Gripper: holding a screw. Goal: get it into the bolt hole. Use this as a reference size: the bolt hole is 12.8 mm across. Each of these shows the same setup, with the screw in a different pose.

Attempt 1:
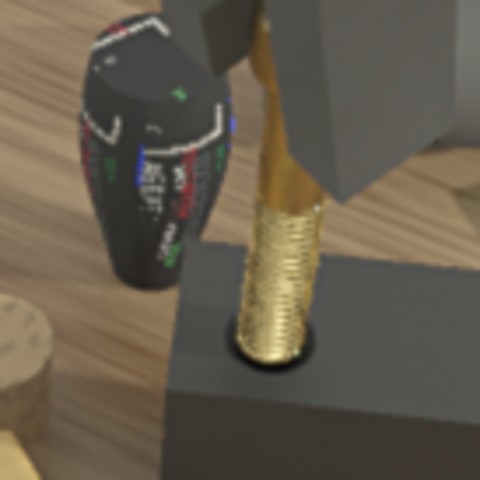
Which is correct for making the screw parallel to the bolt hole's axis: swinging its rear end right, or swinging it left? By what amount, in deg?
0.0°

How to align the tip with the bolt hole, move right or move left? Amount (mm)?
0.0 mm
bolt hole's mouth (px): (270, 338)
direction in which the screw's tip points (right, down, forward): [-0.04, 0.57, 0.82]
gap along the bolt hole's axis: 0.1 mm

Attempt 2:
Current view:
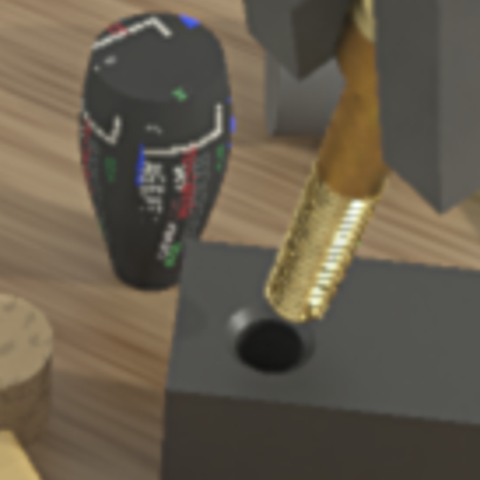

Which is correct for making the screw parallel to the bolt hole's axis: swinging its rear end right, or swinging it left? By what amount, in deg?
7.6° left

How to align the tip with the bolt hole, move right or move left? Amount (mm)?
3.7 mm left
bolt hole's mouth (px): (270, 338)
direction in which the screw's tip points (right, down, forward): [-0.14, 0.41, 0.90]
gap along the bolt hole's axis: 9.9 mm

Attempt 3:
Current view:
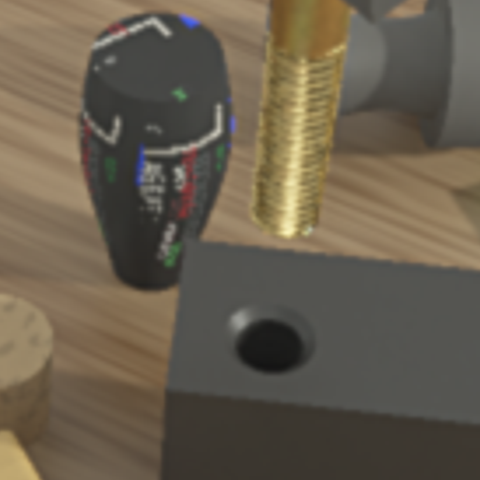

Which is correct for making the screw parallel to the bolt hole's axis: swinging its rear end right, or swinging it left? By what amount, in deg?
0.6° right

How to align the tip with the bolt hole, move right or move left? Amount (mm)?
0.6 mm right
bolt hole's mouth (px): (270, 338)
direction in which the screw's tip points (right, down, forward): [-0.03, 0.57, 0.82]
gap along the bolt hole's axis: 28.2 mm

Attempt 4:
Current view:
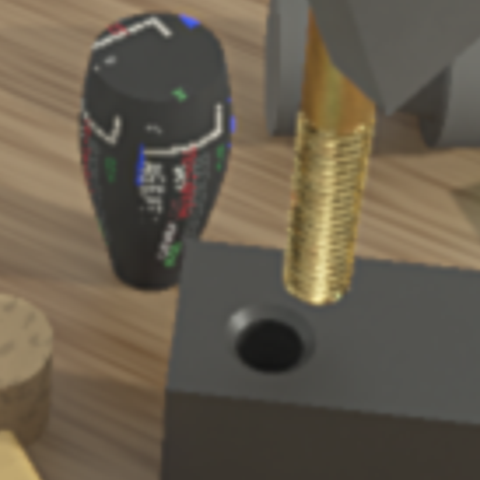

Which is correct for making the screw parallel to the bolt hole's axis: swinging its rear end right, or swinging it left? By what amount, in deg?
2.3° right

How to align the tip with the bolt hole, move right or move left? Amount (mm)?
6.5 mm left
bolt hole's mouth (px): (270, 338)
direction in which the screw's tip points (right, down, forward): [-0.01, 0.61, 0.79]
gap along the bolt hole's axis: 13.2 mm

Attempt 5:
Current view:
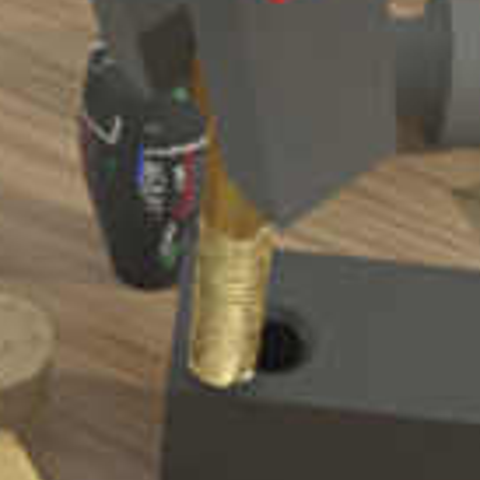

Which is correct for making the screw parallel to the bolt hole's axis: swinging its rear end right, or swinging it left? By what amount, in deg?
0.0°

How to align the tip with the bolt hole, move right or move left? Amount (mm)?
8.1 mm right
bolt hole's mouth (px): (270, 338)
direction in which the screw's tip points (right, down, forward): [-0.04, 0.57, 0.82]
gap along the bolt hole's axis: 0.8 mm

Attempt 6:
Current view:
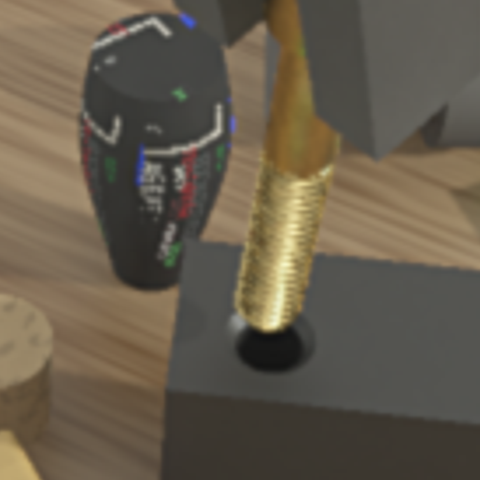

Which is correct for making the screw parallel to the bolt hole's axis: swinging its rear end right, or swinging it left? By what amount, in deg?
2.4° left

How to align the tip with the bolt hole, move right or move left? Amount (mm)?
1.3 mm right
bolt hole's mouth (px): (270, 338)
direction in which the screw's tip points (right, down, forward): [-0.08, 0.56, 0.83]
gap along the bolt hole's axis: 7.1 mm

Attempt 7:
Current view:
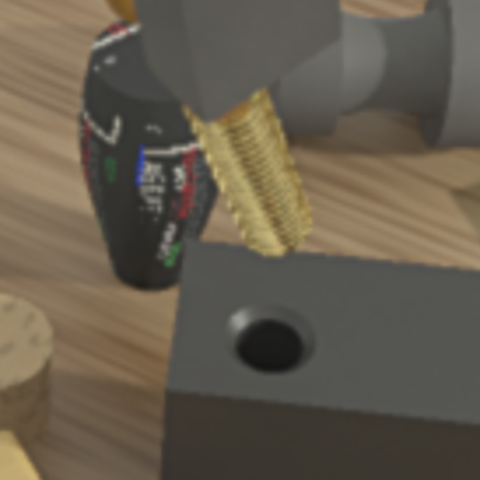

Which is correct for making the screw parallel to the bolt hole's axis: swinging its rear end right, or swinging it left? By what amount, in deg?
16.1° right

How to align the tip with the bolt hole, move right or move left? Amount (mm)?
1.5 mm right
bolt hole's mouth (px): (270, 338)
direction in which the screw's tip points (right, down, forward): [0.27, 0.37, 0.89]
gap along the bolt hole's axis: 30.7 mm

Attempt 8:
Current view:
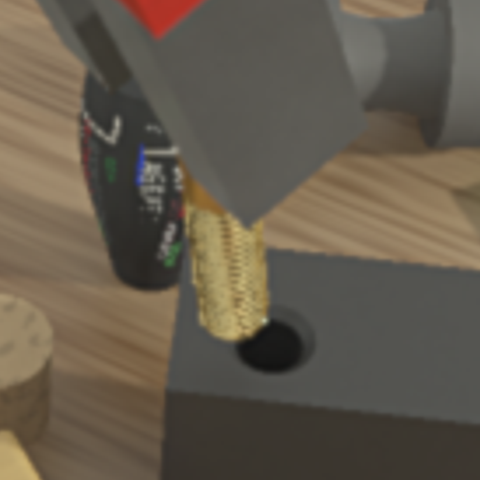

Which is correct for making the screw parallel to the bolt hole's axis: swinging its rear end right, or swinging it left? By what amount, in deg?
6.1° right

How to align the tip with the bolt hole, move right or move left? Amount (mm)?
7.0 mm right
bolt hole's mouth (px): (270, 338)
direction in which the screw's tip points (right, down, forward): [0.09, 0.43, 0.90]
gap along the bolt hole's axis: 13.8 mm
